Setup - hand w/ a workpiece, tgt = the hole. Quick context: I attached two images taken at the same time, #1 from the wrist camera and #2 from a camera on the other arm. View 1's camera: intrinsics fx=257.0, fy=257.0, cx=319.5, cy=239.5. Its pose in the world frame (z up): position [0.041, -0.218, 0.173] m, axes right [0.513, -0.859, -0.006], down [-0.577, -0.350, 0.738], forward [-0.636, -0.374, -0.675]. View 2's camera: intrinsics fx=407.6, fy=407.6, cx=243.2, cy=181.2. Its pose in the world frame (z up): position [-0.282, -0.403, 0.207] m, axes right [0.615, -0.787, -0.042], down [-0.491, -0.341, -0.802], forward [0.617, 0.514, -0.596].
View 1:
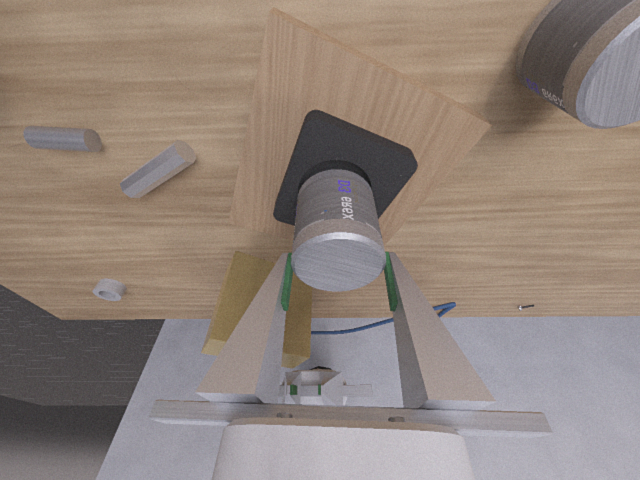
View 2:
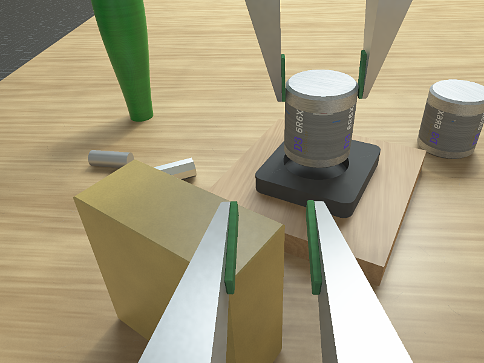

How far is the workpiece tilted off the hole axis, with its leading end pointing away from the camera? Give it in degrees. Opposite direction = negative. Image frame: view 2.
0
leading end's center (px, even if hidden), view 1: (334,200)
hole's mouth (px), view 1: (334,193)
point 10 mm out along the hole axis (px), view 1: (335,202)
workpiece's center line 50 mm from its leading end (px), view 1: (338,260)
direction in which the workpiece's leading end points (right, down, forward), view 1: [0.01, -0.74, 0.68]
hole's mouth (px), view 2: (315,160)
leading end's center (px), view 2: (316,151)
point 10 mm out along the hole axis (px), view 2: (316,149)
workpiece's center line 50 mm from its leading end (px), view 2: (321,89)
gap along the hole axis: 8.1 mm
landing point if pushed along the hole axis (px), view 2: (315,160)
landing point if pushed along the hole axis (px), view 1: (334,192)
